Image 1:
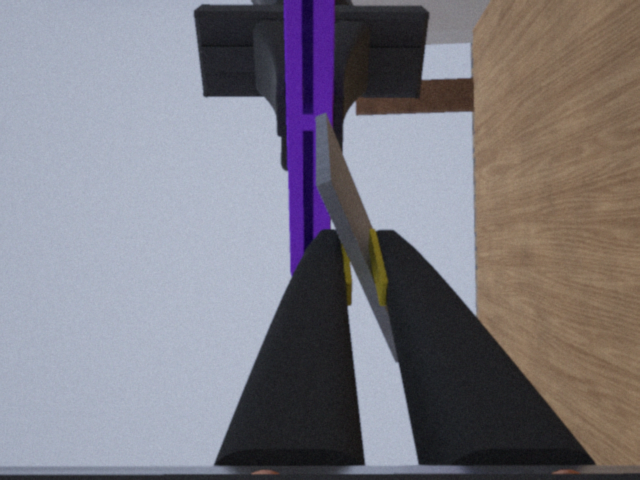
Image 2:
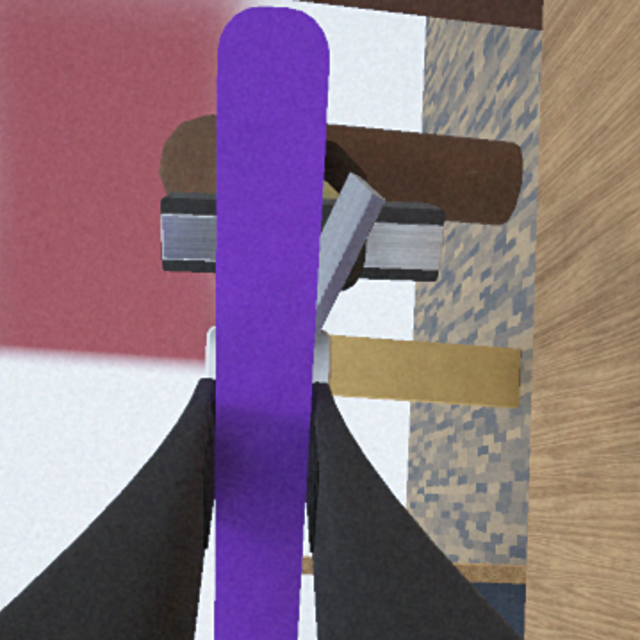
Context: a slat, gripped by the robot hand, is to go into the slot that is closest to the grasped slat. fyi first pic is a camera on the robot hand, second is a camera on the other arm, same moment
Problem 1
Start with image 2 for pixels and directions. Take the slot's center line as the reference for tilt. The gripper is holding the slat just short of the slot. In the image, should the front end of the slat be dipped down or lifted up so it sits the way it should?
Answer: up
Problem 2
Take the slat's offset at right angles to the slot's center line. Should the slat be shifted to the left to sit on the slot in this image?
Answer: Yes
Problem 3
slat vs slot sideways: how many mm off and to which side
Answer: 15 mm, right
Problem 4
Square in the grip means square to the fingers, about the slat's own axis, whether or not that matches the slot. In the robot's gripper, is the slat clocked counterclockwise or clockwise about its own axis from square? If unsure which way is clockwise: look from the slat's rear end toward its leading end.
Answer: Counterclockwise
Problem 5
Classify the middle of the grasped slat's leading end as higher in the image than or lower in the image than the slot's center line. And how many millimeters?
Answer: Lower, 16 mm
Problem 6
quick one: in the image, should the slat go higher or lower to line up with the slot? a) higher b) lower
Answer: a
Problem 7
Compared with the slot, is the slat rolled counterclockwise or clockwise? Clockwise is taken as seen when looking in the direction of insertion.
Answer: Counterclockwise
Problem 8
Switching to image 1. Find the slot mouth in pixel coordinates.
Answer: [308, 199]
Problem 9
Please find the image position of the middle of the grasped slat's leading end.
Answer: [351, 189]
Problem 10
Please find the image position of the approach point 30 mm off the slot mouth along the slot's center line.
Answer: [307, 231]
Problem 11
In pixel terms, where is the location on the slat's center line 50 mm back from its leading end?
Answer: [364, 265]
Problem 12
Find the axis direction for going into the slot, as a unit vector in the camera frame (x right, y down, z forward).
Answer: [-0.01, -0.45, 0.89]
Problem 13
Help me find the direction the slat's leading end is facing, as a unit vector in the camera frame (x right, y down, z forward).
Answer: [-0.01, -0.48, 0.88]
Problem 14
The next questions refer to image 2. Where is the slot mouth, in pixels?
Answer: [264, 257]
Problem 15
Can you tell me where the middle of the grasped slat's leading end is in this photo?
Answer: [326, 304]
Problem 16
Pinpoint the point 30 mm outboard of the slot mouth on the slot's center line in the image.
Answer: [265, 237]
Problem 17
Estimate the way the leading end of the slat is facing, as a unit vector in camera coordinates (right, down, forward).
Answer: [0.03, 0.41, -0.91]
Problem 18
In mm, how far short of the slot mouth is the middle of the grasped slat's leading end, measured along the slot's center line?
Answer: 28 mm
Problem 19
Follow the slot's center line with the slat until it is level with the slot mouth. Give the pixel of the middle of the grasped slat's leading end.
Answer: [334, 332]
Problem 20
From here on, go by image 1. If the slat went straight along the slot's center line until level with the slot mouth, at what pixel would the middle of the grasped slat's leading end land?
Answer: [347, 163]
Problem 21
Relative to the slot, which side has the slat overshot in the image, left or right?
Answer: Right
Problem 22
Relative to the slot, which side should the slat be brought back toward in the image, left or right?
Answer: Left
